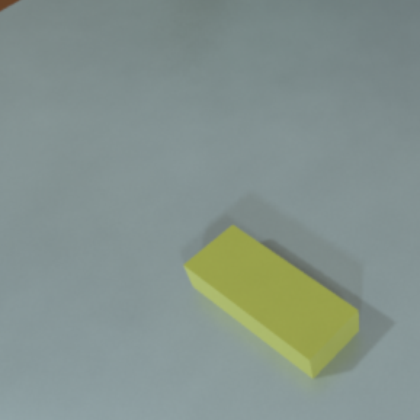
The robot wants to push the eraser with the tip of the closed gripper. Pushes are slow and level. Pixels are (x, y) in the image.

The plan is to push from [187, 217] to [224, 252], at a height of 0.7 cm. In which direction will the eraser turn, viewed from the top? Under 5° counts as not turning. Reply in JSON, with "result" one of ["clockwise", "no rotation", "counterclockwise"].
{"result": "no rotation"}
